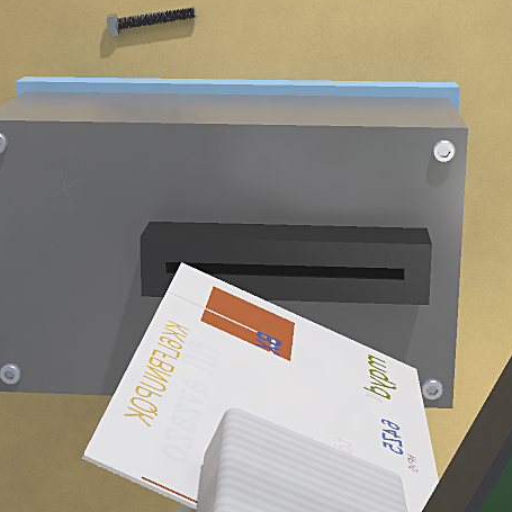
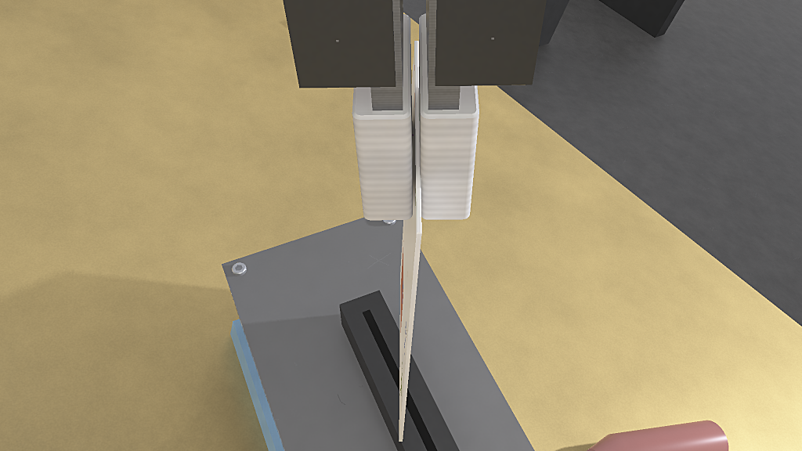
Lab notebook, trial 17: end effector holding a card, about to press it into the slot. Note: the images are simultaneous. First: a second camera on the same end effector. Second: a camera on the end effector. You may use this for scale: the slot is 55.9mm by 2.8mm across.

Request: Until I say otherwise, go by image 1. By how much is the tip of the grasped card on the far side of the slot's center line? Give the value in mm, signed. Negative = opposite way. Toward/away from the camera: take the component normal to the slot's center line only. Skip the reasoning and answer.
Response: 0.6
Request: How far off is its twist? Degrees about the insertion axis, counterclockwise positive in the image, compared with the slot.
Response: -24
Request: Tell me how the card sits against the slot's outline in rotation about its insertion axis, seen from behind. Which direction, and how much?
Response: Clockwise, 24 degrees
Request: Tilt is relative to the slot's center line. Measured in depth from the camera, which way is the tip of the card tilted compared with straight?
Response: Away from the camera
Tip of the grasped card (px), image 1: (298, 317)
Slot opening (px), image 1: (284, 271)
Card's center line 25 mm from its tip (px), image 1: (293, 362)
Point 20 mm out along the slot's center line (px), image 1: (279, 301)
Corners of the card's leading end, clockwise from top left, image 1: (187, 265), (410, 366), (408, 369), (186, 268)
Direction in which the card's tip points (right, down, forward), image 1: [0.08, -0.21, 0.97]
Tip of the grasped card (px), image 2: (401, 350)
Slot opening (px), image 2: (398, 379)
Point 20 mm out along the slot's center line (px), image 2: (398, 348)
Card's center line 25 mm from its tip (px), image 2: (404, 301)
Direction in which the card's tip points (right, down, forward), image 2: [-0.04, 0.64, 0.77]
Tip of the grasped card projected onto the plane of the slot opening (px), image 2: (401, 392)
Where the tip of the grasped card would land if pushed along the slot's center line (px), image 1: (302, 275)
